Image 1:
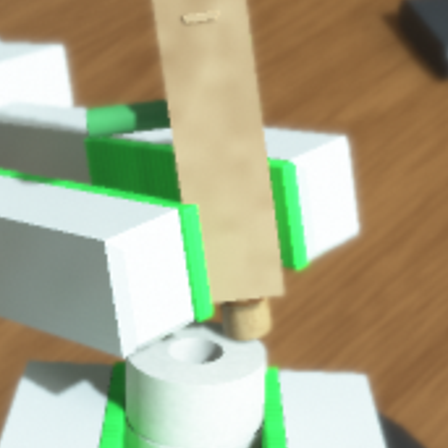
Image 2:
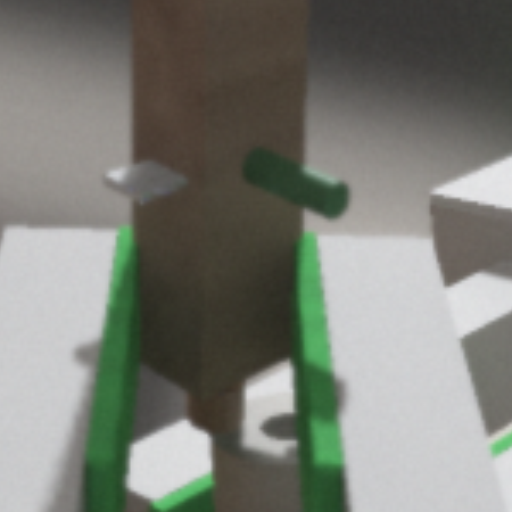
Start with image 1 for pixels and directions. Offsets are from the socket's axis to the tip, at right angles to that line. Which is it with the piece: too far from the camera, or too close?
Too far from the camera, 3.9 mm.
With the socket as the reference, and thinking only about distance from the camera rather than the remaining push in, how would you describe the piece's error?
Further from the camera than the target
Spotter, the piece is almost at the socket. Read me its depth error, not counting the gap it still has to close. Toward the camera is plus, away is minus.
-3.9 mm
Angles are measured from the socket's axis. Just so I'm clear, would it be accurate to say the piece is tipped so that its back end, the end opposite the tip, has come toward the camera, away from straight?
No
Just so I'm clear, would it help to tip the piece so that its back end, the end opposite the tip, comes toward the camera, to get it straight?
Yes
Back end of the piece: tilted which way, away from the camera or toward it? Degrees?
Away from the camera, 2°
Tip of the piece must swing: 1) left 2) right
1
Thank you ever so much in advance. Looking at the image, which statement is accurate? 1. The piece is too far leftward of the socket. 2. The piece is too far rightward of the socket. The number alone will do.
2
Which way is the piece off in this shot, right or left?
It's off to the right.
